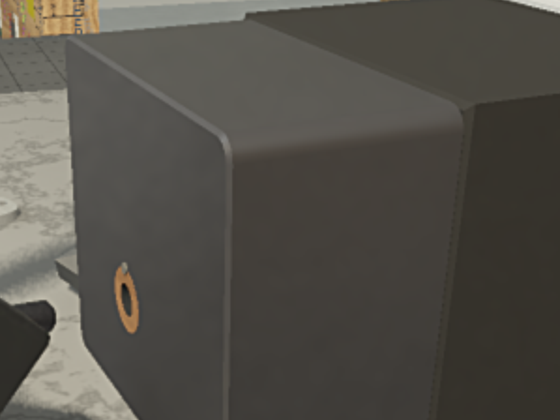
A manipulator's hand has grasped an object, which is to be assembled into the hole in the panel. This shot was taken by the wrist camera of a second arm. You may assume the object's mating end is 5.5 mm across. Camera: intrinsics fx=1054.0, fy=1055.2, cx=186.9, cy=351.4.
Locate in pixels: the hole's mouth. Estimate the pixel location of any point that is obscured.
[126, 300]

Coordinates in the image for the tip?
[50, 315]

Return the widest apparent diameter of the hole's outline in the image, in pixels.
35

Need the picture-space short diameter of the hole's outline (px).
10

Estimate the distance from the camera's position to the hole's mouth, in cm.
17.7 cm

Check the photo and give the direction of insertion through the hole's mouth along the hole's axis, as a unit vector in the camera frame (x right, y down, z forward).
[0.92, -0.19, 0.34]

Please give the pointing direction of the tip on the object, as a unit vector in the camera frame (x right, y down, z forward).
[0.81, -0.17, 0.56]

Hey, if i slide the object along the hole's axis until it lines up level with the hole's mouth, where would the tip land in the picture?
[126, 301]

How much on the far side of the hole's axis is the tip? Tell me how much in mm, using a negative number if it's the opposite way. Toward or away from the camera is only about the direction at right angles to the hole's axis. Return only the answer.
0.5

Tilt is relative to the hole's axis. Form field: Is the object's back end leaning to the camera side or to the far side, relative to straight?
The back end leans 14° to the camera side.
